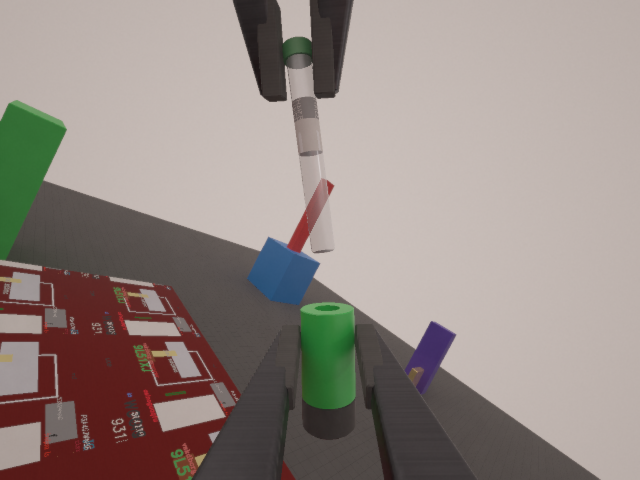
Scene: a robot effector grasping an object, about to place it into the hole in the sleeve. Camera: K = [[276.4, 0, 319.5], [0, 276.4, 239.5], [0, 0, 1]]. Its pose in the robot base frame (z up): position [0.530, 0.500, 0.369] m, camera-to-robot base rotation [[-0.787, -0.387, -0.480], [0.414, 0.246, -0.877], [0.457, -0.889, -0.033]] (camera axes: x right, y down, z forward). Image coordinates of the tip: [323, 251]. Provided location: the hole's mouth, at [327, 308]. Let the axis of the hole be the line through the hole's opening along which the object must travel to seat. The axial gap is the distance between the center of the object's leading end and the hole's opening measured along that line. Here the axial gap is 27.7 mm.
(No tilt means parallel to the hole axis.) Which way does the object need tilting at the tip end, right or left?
Left

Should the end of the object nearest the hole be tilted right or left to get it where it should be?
left

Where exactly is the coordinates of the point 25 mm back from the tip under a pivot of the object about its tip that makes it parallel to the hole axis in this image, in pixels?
[322, 197]

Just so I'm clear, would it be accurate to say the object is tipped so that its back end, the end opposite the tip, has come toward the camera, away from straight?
Yes

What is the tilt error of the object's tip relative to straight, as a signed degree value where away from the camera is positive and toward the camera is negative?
+7°

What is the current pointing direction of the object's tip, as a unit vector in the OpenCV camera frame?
[0.13, 0.99, 0.10]

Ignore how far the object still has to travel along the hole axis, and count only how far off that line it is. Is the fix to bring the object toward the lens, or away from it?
Away from the lens, 6.7 mm.

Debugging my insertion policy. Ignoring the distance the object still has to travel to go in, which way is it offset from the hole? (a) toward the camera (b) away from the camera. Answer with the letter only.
a

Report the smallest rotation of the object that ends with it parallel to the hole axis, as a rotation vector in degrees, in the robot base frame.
[2, -8, -3]

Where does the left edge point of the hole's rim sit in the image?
[314, 308]

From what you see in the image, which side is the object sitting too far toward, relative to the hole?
The left

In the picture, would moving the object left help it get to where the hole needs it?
No

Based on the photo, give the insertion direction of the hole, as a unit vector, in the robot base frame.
[-0.39, 0.27, -0.88]

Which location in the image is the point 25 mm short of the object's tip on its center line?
[316, 197]

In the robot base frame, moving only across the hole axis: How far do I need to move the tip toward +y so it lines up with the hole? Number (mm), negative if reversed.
-5.2

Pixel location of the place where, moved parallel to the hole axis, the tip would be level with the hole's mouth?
[324, 311]

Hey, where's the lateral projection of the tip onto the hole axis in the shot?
[326, 250]
